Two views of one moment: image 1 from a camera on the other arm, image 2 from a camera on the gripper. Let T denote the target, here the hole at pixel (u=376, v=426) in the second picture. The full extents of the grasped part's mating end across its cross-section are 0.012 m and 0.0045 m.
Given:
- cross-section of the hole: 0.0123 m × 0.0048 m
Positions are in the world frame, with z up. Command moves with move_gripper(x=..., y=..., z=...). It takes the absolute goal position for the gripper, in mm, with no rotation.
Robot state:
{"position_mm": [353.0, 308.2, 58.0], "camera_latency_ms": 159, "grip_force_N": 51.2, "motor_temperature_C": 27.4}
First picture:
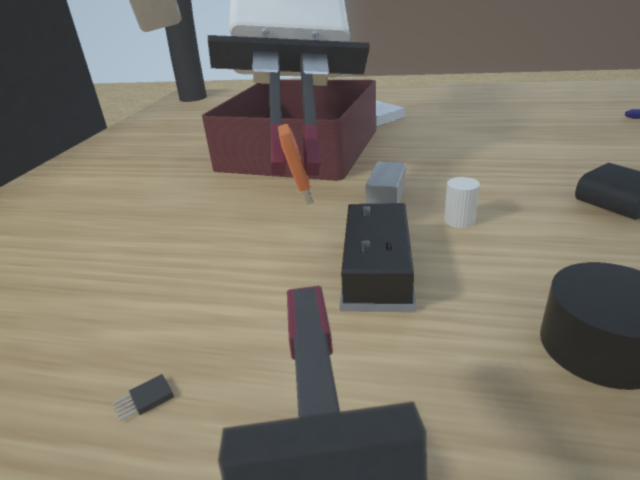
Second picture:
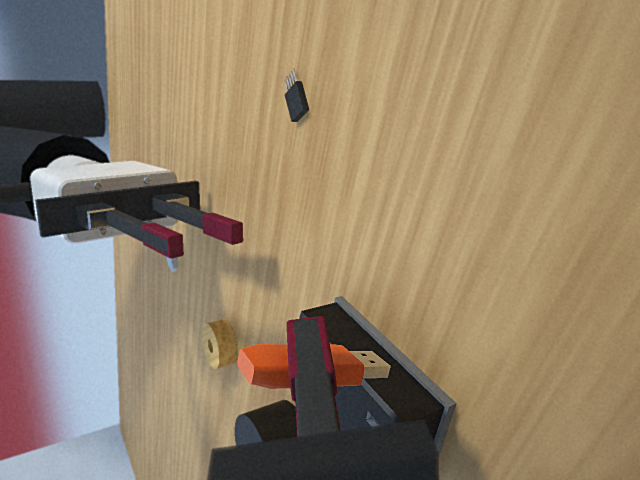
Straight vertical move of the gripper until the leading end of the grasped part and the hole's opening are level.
move_gripper(x=353.0, y=308.2, z=50.0)
